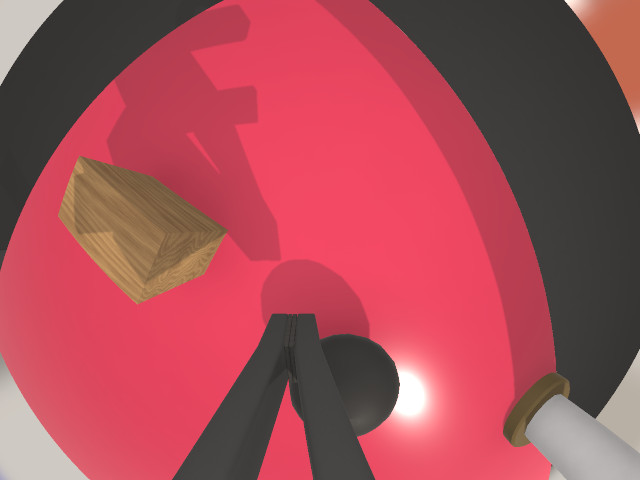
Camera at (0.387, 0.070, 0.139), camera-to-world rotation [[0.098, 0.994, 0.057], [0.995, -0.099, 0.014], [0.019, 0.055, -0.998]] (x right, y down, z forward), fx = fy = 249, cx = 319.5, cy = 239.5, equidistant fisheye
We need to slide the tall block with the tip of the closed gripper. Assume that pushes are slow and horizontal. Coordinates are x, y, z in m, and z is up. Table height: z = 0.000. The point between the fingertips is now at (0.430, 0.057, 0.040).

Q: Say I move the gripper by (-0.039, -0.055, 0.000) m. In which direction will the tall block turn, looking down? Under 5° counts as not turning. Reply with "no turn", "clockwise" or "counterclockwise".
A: no turn

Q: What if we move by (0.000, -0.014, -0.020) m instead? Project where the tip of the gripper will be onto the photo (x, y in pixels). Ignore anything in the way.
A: (270, 317)

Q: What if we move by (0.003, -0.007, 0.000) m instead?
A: (279, 340)

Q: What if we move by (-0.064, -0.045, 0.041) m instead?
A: (114, 179)

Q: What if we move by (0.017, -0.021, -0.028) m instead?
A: (264, 341)
